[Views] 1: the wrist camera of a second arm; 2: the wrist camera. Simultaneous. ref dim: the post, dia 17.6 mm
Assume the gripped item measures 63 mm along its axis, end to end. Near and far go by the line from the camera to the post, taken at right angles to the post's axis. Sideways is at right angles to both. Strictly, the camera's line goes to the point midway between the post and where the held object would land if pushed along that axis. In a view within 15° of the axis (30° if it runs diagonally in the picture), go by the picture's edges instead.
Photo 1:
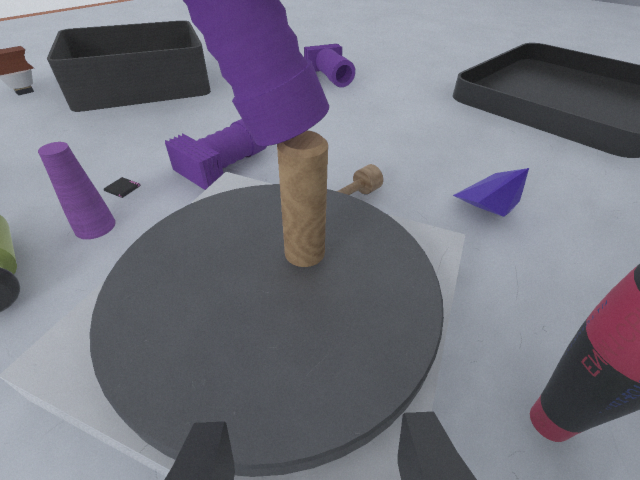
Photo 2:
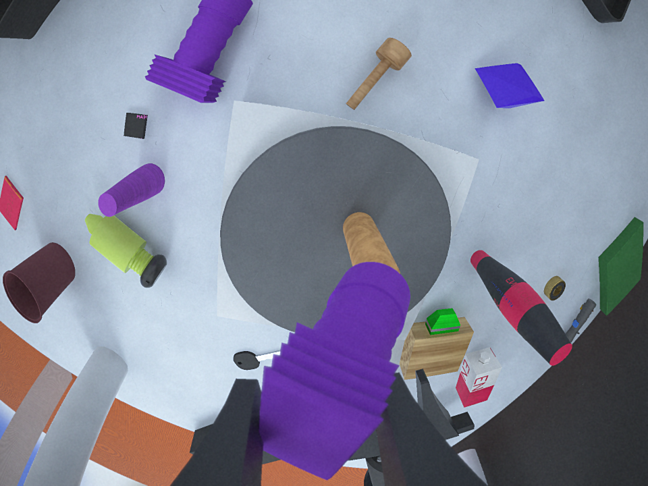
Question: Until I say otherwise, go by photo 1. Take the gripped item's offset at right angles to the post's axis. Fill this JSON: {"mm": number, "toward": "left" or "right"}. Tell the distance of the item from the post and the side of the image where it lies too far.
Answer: {"mm": 3, "toward": "left"}
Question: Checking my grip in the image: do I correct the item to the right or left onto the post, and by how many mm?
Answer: Right, 3 mm
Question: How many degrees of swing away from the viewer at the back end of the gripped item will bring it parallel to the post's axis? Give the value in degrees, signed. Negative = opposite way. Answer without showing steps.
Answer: -7
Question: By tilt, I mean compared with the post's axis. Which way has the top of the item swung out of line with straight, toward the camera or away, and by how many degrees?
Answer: Away from the camera, 7°
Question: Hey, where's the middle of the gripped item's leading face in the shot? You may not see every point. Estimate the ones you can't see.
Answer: (291,124)
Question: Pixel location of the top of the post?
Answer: (302,139)
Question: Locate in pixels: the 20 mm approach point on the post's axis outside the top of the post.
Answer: (301,78)
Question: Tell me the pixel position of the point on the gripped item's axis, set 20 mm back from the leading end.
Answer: (262,63)
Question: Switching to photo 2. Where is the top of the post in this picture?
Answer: (380,282)
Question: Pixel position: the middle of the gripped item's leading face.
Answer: (374,293)
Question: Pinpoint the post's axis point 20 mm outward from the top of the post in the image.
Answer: (392,315)
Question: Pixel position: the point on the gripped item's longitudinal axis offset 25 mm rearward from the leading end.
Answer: (354,337)
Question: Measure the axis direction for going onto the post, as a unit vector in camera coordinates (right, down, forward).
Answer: [-0.04, -0.45, 0.89]
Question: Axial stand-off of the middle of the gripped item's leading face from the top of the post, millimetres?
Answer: 6 mm
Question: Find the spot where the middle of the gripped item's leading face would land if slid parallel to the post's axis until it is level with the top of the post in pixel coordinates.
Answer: (371,285)
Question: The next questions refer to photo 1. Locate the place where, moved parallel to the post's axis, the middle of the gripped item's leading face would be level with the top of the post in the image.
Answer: (292,139)
